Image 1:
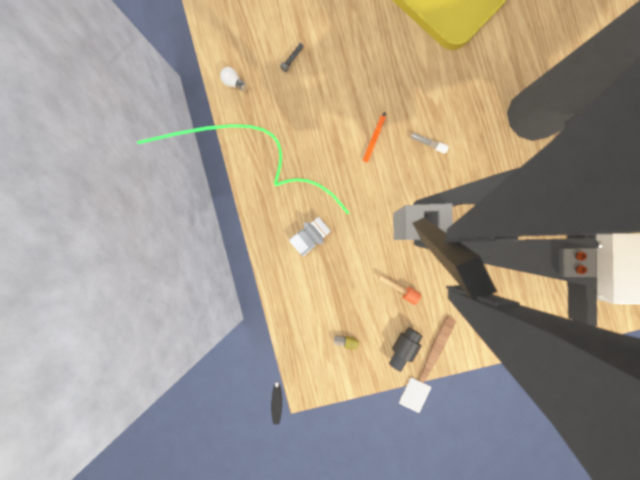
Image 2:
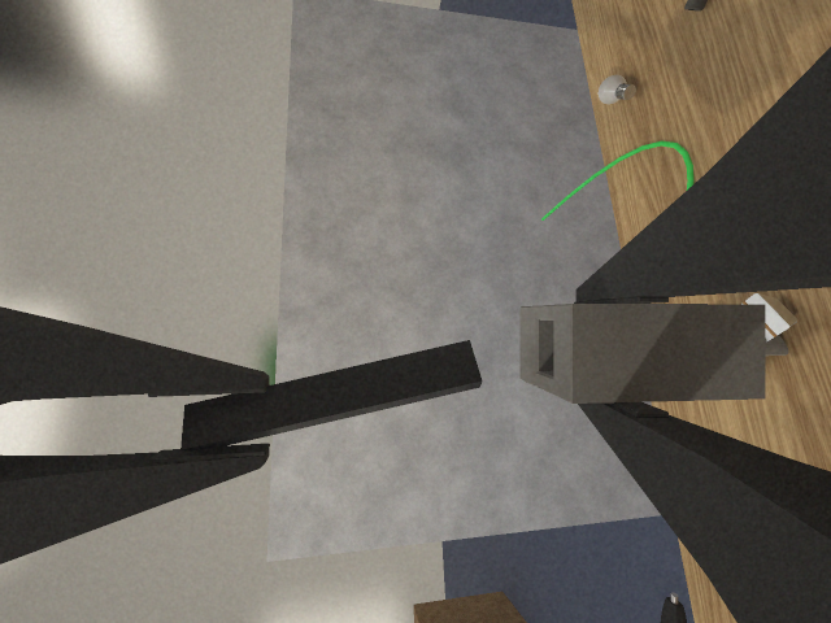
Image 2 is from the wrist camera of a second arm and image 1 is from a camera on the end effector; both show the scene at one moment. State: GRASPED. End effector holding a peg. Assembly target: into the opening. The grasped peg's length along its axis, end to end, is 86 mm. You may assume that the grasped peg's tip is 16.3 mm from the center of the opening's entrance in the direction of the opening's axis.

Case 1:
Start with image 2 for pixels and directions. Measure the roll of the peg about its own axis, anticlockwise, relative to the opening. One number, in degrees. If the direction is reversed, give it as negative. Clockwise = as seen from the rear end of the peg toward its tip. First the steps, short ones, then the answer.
Across its tip, its midline runs from (469,344) to (481,384)
Matched to the opening, that would run from (470,342) to (479,384)
So it's rolled about 27° anticlockwise
Answer: +27
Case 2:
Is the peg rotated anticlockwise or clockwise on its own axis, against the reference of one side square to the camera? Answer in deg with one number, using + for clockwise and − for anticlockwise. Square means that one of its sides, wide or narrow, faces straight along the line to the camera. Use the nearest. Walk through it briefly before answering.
Across its tip, its midline runs from (469,344) to (481,384)
Square to the camera, that would run from (469,342) to (480,385)
So it's rolled about 16° anticlockwise
Answer: -16
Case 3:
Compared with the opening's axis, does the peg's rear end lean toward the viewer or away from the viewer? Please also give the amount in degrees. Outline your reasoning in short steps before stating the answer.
If it were straight, the peg would be seen about 75° from end-on
It's seen about 81° from end-on
Its rear end leans 81 - 75 = 6° away from the viewer, so its tip points toward the viewer
Answer: Away, 6°
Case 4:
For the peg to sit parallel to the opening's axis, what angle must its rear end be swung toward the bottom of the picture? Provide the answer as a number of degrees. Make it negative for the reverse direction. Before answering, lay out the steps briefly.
Tip at (475,363)
50 mm back along its center line: (310,401)
If it were straight, that would be at (302,366)
The difference has a component of 36.9 px toward the bottom of the picture
At about 3.51 px/mm, that's 36.9 / 3.51 = 10.5 mm
Its rear end leans asin(10.5 / 50) = 12° that way, so its tip points toward the top of the picture
Answer: -12
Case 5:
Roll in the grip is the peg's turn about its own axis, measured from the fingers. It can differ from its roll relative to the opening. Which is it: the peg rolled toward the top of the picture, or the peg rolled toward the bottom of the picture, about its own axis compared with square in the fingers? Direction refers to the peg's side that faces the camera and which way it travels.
Up
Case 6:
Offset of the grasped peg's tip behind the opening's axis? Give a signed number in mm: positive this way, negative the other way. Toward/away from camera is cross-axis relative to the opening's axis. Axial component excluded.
+11.0
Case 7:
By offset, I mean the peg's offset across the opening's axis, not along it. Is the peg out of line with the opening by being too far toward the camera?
No
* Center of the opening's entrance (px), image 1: (431,221)
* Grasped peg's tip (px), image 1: (422,229)
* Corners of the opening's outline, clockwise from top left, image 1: (424,210), (438,210), (439,231), (424,232)
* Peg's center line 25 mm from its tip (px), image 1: (431,237)
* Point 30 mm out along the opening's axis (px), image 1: (448,217)
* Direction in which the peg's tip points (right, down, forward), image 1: [0.18, -0.22, 0.96]
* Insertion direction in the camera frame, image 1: [0.11, 0.00, 0.99]
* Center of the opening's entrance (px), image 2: (544,347)
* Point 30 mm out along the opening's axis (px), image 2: (434,348)
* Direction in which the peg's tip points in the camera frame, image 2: [0.98, -0.22, 0.01]
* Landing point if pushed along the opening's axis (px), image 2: (528,363)
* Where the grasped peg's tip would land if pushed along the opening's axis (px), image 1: (415,230)
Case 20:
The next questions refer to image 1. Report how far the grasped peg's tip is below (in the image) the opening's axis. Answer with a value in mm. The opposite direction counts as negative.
+3.7
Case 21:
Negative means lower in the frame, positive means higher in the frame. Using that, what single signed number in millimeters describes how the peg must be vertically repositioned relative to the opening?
+3.7 mm
